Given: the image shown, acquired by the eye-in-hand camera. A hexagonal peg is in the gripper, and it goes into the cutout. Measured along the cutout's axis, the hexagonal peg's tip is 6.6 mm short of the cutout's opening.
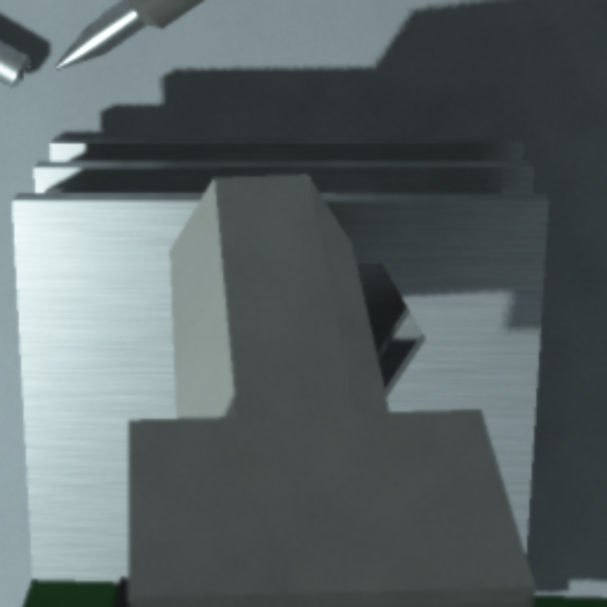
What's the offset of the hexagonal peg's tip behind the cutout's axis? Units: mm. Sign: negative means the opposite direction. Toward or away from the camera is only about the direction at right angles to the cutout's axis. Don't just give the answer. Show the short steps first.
Tip at (260, 247), cutout at (335, 338)
Gap along the axis ≈ 6.6 mm
Pushed straight in, it lands at (262, 235)
Its miss has a component of 98.5 px toward the viewer
Scale that way ≈ 6.05 px/mm
Offset = 98.5 / 6.05 = 16.3 mm
Final answer: -16.3
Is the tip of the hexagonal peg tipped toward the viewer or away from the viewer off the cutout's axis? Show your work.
Tip at (260, 247)
50 mm back along its center line: (285, 433)
If it were straight, that would be at (244, 361)
The difference has a component of 73.7 px away from the viewer
At about 7.31 px/mm, that's 73.7 / 7.31 = 10.1 mm
Its back end leans asin(10.1 / 50) = 12° that way, so its tip points toward the viewer
Final answer: Toward
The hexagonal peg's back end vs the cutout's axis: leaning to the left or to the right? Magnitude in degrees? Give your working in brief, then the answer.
Tip at (260, 247)
50 mm back along its center line: (285, 433)
If it were straight, that would be at (244, 361)
The difference has a component of 44.9 px to the right
At about 7.9 px/mm, that's 44.9 / 7.9 = 5.7 mm
Its back end leans asin(5.7 / 50) = 7° that way, so its tip points to the left
Final answer: Right, 7°
